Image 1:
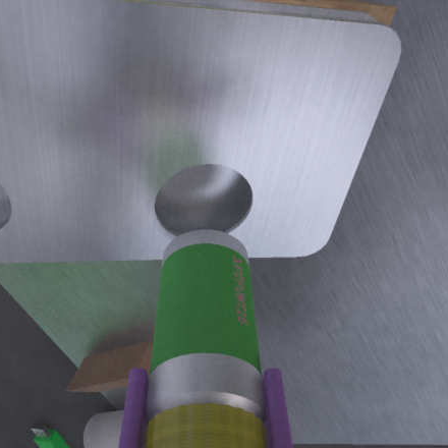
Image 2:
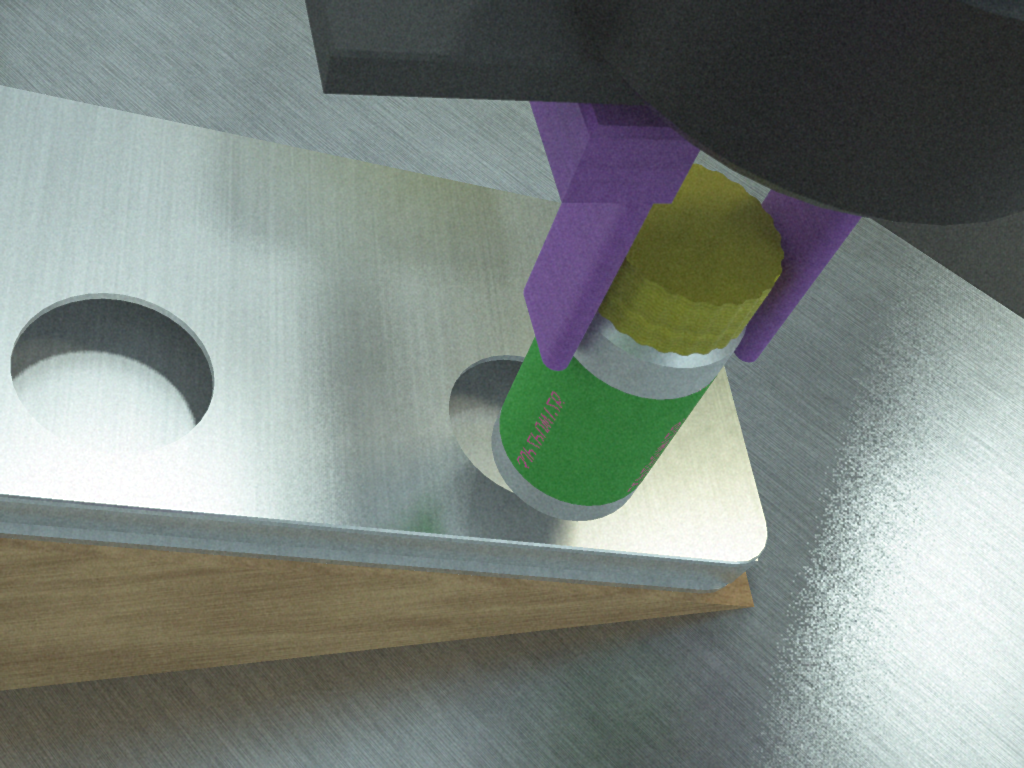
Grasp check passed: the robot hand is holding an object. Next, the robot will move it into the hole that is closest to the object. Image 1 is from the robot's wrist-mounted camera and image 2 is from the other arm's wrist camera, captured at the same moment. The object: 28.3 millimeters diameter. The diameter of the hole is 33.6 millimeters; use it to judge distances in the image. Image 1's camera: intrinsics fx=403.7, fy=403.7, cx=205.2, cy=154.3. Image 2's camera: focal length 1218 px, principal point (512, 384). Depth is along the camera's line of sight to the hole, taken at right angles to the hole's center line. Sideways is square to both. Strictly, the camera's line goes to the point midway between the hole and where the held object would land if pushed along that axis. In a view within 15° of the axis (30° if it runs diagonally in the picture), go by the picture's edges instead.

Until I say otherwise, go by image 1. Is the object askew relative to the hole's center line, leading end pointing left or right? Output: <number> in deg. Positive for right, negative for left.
8

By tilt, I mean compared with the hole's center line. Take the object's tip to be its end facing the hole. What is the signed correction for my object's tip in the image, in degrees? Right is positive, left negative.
-8°

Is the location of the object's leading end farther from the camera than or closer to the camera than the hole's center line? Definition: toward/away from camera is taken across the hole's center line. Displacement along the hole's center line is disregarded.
farther

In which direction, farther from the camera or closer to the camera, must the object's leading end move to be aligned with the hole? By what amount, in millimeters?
closer, 13.2 mm

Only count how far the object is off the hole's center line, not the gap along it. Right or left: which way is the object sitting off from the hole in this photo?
left
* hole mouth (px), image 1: (204, 204)
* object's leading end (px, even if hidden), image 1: (205, 255)
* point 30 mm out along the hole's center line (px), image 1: (219, 275)
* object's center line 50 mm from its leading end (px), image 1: (205, 421)
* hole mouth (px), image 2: (529, 424)
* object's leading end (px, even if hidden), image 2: (563, 457)
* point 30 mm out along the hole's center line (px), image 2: (596, 333)
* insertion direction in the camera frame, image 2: [-0.38, 0.56, 0.73]
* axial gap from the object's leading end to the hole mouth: 10.1 mm
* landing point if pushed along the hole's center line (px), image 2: (541, 485)
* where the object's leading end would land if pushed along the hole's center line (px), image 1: (201, 234)
